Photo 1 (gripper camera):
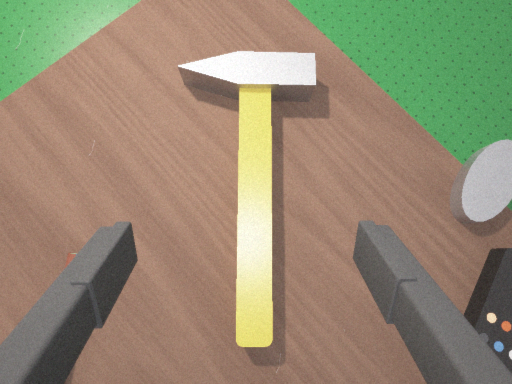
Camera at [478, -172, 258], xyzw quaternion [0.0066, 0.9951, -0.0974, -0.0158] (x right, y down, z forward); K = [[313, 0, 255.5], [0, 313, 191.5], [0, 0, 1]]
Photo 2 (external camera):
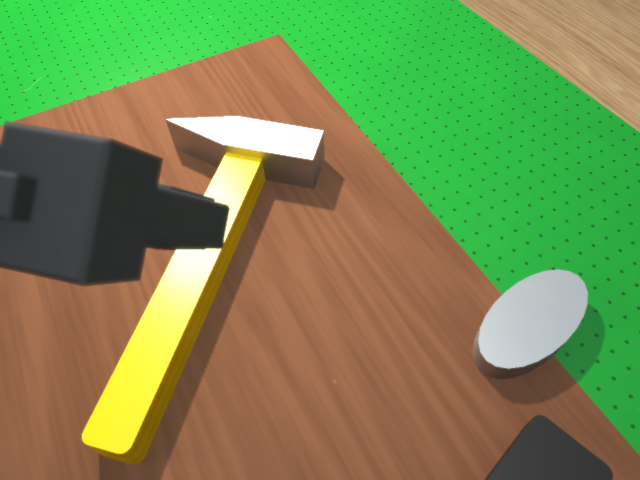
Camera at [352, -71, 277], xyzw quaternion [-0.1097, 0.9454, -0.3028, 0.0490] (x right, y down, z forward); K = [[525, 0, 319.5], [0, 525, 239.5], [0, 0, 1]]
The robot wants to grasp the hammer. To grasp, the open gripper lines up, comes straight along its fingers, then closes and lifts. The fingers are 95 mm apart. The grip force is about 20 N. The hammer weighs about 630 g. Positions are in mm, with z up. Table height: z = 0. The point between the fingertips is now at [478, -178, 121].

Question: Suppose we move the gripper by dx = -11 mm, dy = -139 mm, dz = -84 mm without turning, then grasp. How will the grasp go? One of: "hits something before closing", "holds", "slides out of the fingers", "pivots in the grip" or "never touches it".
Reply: never touches it

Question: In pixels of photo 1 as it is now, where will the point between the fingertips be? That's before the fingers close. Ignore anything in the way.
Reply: [258, 65]

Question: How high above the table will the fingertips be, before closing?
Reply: 38 mm
